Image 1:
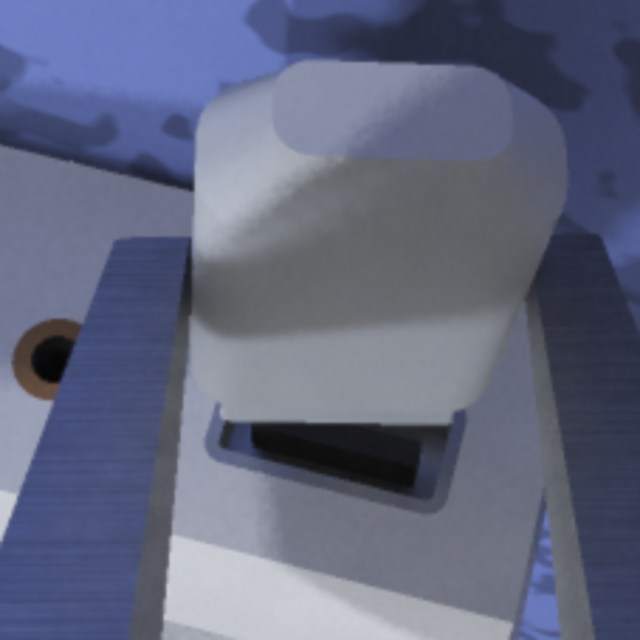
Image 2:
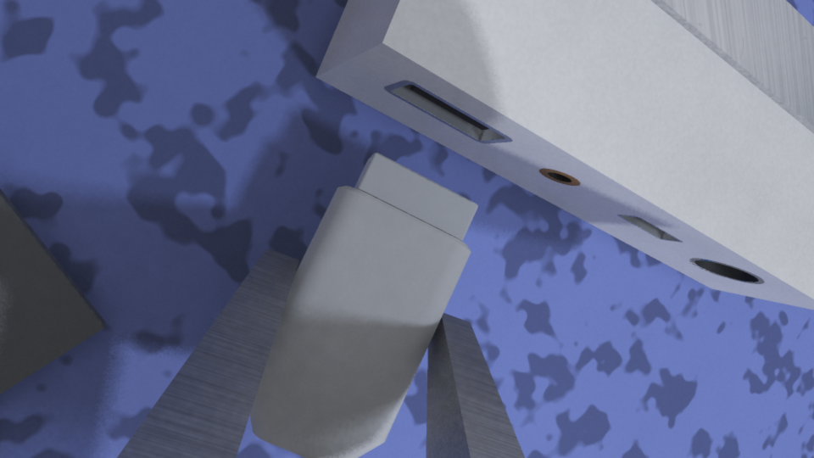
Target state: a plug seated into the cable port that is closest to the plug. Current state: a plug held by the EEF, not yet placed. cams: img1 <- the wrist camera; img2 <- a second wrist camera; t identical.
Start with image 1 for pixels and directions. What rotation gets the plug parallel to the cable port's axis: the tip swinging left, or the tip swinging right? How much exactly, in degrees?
Right, 3.7°
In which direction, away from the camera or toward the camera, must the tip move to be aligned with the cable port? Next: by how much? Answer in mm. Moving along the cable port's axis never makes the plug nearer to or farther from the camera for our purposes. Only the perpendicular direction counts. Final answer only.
0 mm
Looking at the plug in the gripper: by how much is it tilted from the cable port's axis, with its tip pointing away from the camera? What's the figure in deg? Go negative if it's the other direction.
+1.2
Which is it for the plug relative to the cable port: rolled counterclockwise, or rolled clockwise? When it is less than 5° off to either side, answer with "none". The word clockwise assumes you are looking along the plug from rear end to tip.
Counterclockwise
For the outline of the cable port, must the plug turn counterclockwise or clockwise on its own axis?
Clockwise
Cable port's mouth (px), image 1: [336, 430]
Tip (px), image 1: [336, 377]
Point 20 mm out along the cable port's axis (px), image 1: [339, 334]
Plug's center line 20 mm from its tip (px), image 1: [358, 274]
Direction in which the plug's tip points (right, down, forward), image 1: [-0.10, 0.47, 0.88]
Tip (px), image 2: [422, 181]
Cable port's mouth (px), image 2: [448, 114]
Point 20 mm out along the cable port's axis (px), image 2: [400, 233]
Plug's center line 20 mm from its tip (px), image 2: [366, 299]
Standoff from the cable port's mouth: 11 mm
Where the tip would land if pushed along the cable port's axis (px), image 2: [449, 114]
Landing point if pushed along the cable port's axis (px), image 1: [334, 428]
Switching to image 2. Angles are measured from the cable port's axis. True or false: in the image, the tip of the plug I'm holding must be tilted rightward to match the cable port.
False
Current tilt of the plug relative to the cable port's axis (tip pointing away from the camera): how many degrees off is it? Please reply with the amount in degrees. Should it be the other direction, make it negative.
+1.9
